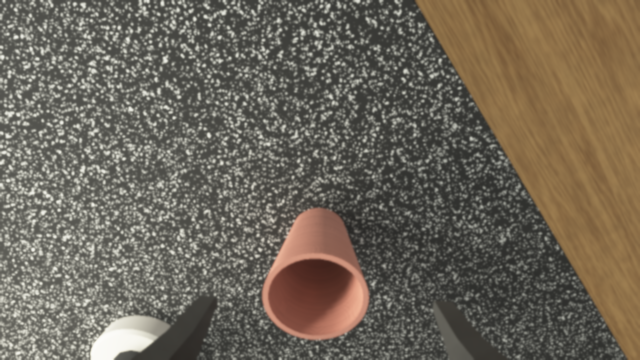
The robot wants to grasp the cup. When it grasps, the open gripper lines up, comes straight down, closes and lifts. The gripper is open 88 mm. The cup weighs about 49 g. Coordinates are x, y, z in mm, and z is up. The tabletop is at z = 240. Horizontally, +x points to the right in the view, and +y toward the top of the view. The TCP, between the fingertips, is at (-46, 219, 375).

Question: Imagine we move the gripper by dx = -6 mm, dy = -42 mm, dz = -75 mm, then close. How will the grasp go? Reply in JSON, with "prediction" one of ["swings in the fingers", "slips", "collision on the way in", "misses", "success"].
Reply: {"prediction": "success"}

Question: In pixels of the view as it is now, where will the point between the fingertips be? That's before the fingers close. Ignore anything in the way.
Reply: (316, 273)
